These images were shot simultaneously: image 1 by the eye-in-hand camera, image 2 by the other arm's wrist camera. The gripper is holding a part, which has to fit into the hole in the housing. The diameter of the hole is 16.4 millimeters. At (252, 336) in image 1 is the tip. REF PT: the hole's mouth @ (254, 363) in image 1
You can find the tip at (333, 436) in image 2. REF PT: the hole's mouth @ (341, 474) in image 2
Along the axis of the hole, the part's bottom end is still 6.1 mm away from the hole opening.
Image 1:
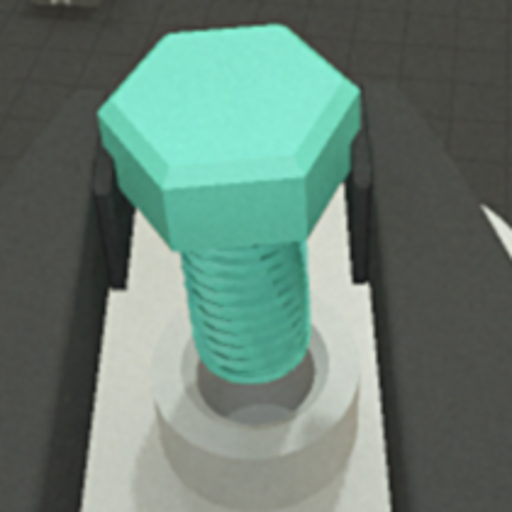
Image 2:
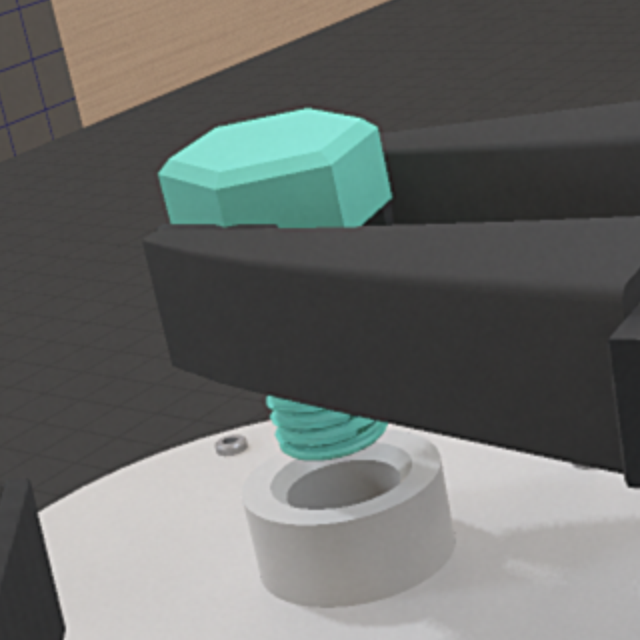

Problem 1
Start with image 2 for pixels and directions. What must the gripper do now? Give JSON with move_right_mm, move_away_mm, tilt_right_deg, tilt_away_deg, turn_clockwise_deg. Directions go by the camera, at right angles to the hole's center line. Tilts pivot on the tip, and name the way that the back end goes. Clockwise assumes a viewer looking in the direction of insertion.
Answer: {"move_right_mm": -0.1, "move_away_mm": 0.1, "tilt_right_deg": 1, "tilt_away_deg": 0, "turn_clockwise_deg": 0}
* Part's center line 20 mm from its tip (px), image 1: (242, 234)
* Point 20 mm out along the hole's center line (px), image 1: (247, 267)
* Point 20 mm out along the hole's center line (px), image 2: (314, 344)
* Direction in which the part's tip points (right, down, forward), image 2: [0.17, 0.89, 0.42]
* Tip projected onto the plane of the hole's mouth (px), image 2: (341, 474)
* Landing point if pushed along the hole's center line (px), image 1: (254, 363)
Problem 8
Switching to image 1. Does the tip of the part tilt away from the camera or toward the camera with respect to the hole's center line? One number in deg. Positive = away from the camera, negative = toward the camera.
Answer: -1
